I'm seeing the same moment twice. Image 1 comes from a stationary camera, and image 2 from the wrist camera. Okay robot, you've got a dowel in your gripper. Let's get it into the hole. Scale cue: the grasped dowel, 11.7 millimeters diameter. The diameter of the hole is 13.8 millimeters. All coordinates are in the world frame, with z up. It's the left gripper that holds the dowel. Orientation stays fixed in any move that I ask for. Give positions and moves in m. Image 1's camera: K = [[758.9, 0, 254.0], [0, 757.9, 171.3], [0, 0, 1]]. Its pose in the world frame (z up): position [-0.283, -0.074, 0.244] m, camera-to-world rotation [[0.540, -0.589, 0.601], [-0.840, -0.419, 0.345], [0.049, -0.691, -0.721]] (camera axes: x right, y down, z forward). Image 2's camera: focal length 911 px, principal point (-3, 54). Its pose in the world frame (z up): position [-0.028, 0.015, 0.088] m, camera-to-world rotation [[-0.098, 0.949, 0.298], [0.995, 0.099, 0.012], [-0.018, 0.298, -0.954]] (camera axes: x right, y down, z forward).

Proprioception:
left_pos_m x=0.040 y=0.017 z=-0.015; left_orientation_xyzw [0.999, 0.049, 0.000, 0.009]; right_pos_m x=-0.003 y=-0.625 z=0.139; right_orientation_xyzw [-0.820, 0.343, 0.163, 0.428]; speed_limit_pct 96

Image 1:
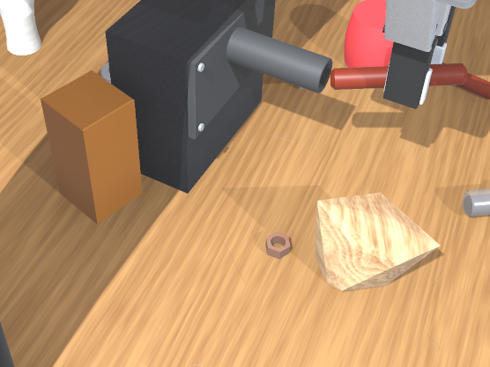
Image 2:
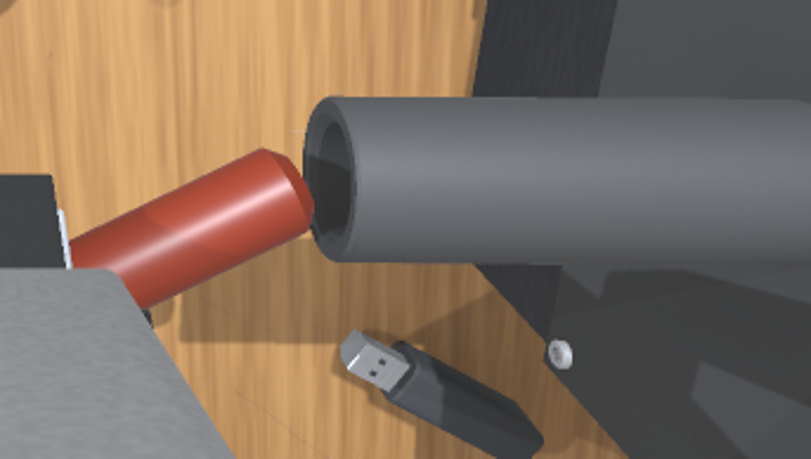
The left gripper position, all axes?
x=0.040 y=0.017 z=-0.015
